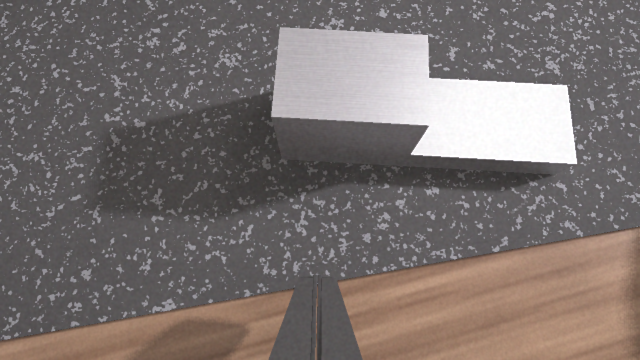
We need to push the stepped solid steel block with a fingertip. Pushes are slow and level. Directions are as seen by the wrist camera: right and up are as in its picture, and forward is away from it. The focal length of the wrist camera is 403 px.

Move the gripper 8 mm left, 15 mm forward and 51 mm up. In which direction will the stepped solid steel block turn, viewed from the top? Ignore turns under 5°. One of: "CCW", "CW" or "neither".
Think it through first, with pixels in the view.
The push goes from (317, 286) to (295, 125).
In the view, it goes mostly up.
The center of mass is at (390, 110).
The push's line passes left of the center of mass.
Pushing up, left of the center of mass, turns it clockwise.
Answer: CW

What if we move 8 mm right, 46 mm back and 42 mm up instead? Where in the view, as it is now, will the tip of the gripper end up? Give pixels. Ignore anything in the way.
(359, 125)

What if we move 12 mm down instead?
(317, 327)
